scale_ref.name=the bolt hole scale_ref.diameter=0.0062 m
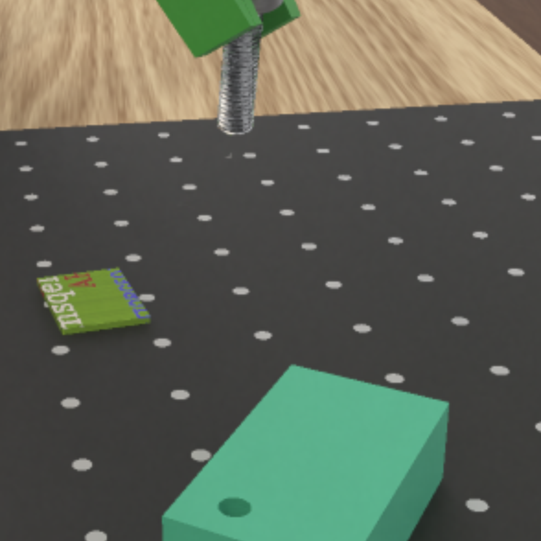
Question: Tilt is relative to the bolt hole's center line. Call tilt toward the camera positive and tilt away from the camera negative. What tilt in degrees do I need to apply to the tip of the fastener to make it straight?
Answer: +18°
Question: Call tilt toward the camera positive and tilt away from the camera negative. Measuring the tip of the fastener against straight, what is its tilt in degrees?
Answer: -18°
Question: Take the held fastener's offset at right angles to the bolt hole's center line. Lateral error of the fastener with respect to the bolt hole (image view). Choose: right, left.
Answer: Left
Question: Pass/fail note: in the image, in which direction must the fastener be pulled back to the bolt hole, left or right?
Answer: Right
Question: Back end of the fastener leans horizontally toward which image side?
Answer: Right
